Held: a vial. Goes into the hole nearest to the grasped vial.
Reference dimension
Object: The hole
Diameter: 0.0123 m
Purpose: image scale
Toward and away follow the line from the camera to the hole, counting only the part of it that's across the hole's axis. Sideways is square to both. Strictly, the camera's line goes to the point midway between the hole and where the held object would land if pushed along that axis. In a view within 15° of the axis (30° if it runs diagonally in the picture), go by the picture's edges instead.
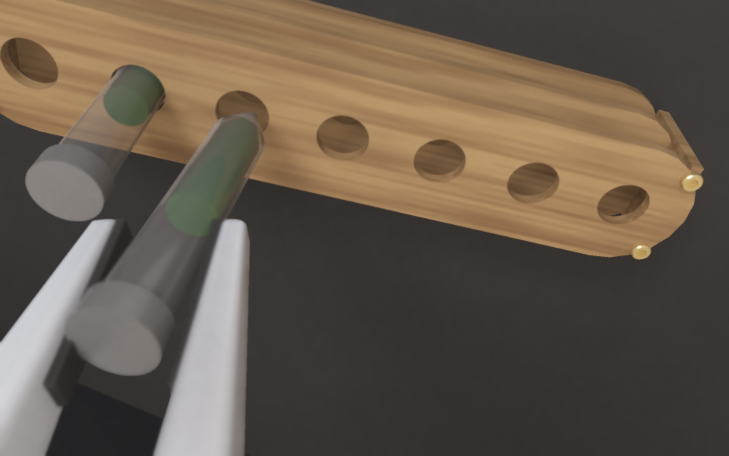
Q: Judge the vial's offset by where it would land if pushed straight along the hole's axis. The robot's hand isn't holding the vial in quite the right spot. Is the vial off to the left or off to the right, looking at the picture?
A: It's off to the right.
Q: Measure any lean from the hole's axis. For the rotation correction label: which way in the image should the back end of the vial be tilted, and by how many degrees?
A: Right, 5°
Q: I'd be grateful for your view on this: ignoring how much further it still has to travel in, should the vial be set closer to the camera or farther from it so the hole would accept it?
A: farther
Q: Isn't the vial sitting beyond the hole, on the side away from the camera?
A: No
